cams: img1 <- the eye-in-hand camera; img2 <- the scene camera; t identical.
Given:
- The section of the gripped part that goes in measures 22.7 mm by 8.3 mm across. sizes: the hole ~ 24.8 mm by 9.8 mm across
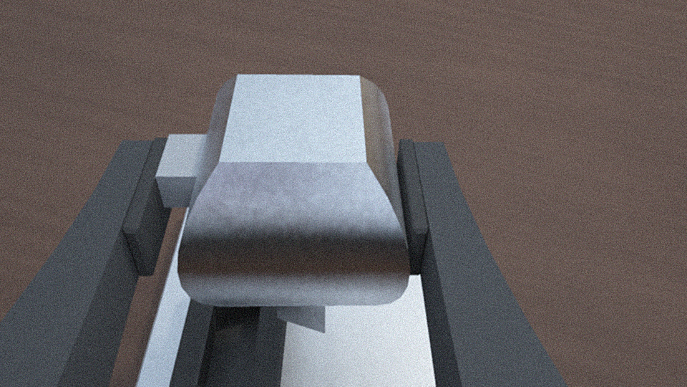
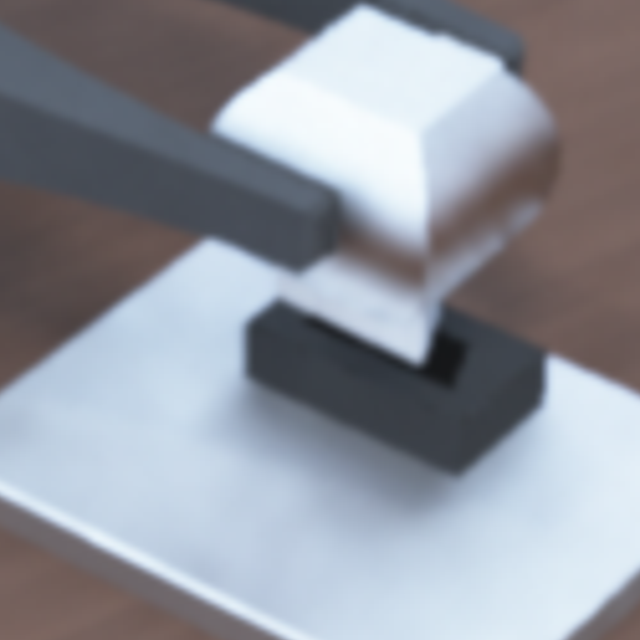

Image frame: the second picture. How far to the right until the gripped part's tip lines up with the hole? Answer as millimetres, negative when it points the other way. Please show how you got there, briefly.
Tip at (365, 314), hole at (395, 334)
Gap along the axis ≈ 13.9 mm
Pushed straight in, it lands at (363, 400)
Its miss has a component of 30.3 px to the left
Scale that way ≈ 7.67 px/mm
Offset = 30.3 / 7.67 = 4.0 mm
Answer: 4.0
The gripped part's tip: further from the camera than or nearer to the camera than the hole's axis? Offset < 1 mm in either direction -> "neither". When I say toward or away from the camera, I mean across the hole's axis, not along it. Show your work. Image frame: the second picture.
The second picture: tip at (365, 314), hole at (395, 334)
The first picture: tip at (302, 283), hole at (230, 342)
Let g be the gap along the axis, d the offset away from the second picture's camera, and s the offset to the right in the second picture
s ≈ -4.0 mm
In the second picture it looks 2.4 mm out along the axis: 0.8 g + 0.6 d = 2.4
In the first picture it looks 15.0 mm across the axis (right is positive): -0.96 d - 0.28 s = 15.0
Solving: g = 13.8 mm, d = -14.5 mm
Answer: Nearer
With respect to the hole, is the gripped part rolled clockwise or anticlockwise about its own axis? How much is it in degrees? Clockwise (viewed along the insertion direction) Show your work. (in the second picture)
Across its tip, its midline runs from (298, 282) to (433, 346)
Matched to the hole, that would run from (300, 280) to (431, 348)
So it's rolled about 3° anticlockwise
Answer: Anticlockwise, 3°
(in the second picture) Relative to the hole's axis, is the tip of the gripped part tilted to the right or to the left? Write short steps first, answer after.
Tip at (365, 314)
30 mm back along its center line: (383, 122)
If it were straight, that would be at (369, 119)
The difference has a component of 13.9 px to the right
At about 8.06 px/mm, that's 13.9 / 8.06 = 1.7 mm
Its top leans asin(1.7 / 30) = 3° that way, so its tip points to the left
Answer: Left
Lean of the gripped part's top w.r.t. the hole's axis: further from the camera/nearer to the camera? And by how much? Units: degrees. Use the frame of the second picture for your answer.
Nearer, 1°
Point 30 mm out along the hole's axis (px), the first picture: (210, 248)
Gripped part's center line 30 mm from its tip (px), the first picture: (297, 158)
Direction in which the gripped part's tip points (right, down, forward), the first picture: [-0.03, 0.73, 0.69]
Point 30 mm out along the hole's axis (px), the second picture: (400, 146)
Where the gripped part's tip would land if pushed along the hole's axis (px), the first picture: (303, 322)
